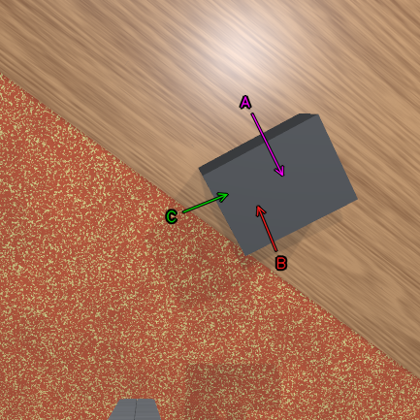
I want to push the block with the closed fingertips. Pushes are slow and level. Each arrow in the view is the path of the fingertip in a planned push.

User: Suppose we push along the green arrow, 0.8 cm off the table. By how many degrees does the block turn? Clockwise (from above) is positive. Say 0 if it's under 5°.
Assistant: 0
